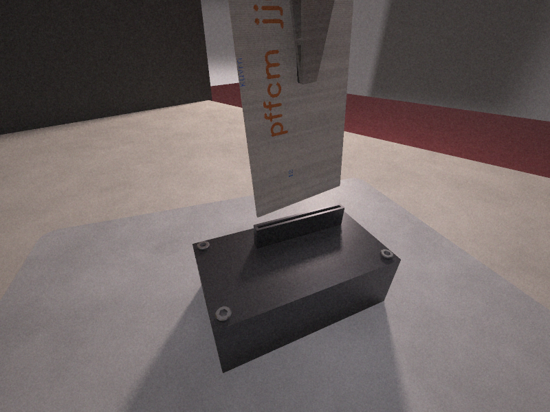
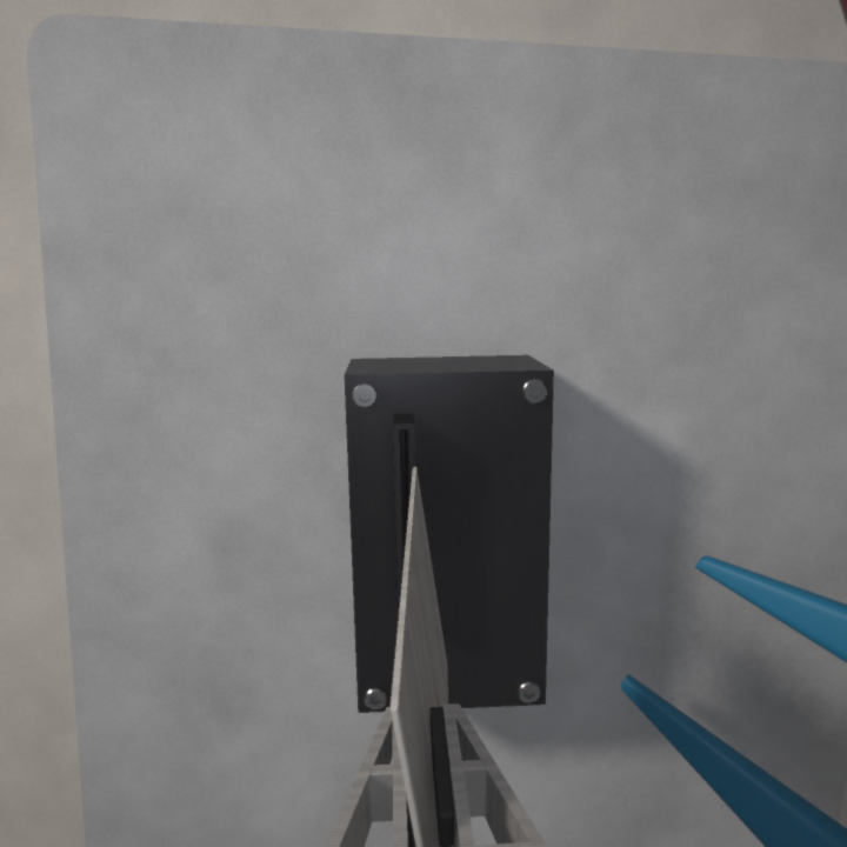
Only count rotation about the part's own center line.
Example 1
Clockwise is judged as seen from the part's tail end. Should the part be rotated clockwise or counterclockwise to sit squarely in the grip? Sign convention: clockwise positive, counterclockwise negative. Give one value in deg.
8
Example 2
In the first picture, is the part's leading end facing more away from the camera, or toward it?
Away
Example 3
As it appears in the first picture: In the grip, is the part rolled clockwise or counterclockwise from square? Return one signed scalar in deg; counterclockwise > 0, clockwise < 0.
8
